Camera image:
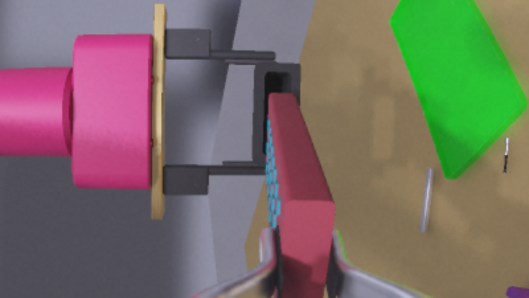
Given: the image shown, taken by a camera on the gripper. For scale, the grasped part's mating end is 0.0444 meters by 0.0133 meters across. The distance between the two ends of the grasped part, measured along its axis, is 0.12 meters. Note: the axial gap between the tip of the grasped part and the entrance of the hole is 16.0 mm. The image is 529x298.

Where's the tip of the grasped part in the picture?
[280, 135]
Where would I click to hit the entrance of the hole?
[277, 113]
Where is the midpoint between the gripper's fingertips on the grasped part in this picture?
[299, 240]
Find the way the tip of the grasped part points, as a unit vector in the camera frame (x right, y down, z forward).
[0.04, -0.37, 0.93]
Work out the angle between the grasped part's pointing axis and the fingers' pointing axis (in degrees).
0 degrees
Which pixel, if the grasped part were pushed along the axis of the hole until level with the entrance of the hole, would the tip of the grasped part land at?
[277, 134]
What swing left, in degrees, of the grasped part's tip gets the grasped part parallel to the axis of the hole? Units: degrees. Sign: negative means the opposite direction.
1
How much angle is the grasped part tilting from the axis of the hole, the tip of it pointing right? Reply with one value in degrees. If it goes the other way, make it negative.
1
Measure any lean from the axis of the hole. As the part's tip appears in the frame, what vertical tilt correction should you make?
Tip tilted down
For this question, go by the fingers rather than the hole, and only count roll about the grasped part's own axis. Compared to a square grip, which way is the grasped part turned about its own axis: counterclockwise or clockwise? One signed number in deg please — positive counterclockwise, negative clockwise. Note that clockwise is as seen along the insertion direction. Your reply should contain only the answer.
0
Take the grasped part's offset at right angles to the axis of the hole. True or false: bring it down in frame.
False
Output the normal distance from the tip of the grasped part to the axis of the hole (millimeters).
11.1 mm
